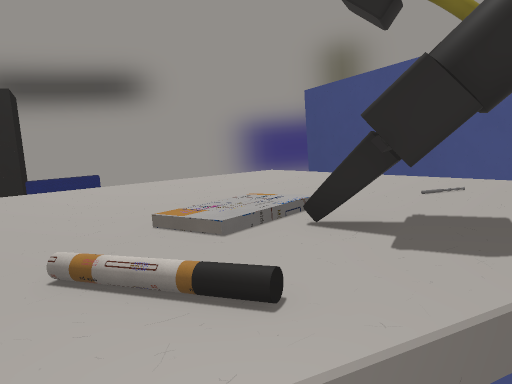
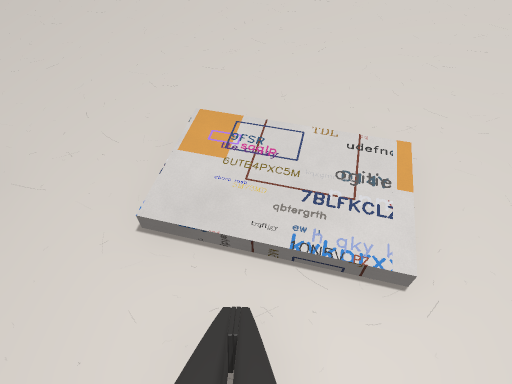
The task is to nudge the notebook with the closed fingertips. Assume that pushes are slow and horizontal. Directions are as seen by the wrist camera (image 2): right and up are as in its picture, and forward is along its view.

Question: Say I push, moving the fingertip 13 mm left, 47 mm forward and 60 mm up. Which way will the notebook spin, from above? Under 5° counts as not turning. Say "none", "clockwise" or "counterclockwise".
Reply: clockwise
